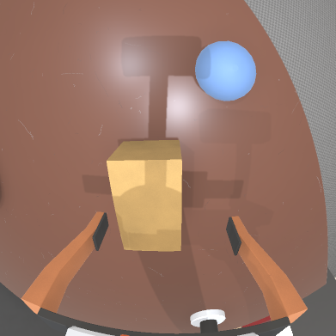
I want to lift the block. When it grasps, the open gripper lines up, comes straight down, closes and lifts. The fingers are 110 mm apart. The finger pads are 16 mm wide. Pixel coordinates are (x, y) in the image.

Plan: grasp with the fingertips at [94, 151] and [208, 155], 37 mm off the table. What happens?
It's held firmly, and lifts cleanly.
